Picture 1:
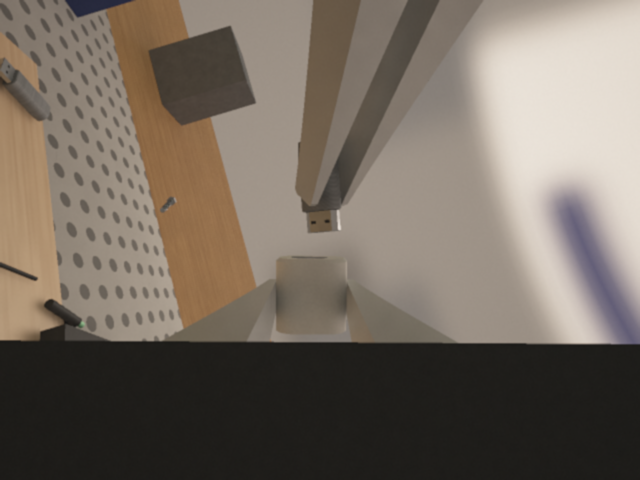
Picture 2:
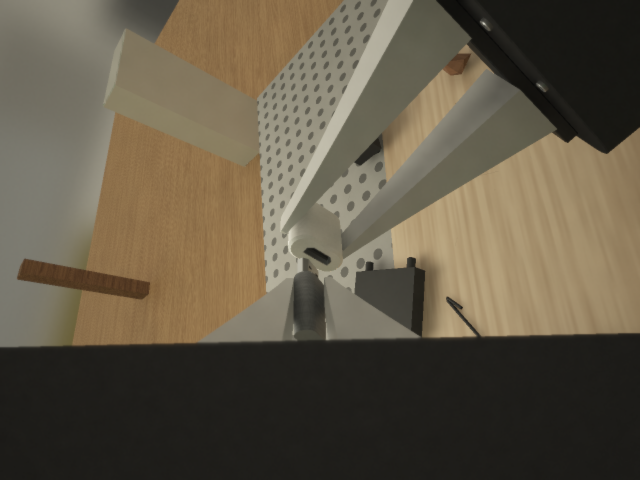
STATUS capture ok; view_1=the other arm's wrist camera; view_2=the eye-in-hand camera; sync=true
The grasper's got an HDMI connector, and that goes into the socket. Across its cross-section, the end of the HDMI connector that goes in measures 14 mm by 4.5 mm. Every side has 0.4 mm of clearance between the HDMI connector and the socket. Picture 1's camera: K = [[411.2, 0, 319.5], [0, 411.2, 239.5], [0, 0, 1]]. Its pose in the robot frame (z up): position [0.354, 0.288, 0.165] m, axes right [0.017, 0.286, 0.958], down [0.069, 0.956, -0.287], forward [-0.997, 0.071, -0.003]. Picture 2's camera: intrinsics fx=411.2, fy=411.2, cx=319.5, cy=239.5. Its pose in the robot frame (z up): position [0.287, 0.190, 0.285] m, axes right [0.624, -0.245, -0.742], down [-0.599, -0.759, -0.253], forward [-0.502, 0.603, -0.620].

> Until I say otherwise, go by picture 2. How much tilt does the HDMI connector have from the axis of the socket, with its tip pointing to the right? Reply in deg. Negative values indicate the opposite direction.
-1

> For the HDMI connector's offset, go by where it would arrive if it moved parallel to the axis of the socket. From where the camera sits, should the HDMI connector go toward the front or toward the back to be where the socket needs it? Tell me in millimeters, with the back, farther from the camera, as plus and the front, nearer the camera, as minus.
+3 mm

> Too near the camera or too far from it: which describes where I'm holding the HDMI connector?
Too near the camera.

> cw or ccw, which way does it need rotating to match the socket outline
ccw

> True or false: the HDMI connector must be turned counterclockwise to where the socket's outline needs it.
True

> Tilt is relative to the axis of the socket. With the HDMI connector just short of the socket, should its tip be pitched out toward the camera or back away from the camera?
Back away from the camera

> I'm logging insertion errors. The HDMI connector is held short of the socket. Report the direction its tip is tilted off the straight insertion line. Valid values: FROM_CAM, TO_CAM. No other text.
TO_CAM

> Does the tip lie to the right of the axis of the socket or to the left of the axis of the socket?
Left

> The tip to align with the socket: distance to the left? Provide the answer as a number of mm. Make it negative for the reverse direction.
-5

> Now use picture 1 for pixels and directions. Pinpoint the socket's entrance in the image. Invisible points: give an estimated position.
[309, 257]

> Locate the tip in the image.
[323, 232]

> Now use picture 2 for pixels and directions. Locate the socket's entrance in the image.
[318, 255]

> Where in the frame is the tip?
[309, 265]

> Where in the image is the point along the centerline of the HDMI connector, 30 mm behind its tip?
[309, 321]

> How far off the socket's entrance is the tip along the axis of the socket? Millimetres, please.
11 mm

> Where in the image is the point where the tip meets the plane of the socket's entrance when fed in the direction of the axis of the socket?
[309, 250]

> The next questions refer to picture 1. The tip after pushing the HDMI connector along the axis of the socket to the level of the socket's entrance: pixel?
[322, 257]

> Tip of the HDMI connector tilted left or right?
Right

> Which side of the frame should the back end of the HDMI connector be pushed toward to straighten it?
Right
